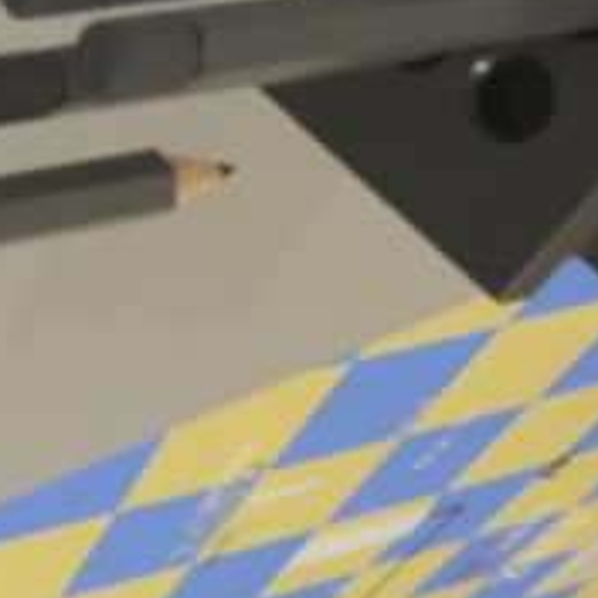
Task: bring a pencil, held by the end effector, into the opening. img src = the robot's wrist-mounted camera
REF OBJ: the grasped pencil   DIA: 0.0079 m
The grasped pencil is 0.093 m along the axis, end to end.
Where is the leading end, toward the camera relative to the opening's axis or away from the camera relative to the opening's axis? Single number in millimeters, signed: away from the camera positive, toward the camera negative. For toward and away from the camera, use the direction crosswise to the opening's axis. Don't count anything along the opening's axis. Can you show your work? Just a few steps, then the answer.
Leading end at (231, 169), opening at (508, 97)
Gap along the axis ≈ 35.6 mm
Pushed straight in, it lands at (482, 124)
Its miss has a component of 29.7 px away from the camera
Scale that way ≈ 8.66 px/mm
Offset = 29.7 / 8.66 = 3.4 mm
Answer: 3.4
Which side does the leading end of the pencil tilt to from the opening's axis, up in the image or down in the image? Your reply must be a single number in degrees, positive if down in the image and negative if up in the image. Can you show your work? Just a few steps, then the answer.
Leading end at (231, 169)
20 mm back along its center line: (71, 198)
If it were straight, that would be at (74, 196)
The difference has a component of 1.5 px down in the image
At about 9.5 px/mm, that's 1.5 / 9.5 = 0.2 mm
Its rear end leans asin(0.2 / 20) = 1° that way, so its leading end points up in the image
Answer: -1
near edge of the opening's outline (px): (549, 90)
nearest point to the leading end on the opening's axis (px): (252, 141)
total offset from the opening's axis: 4.3 mm
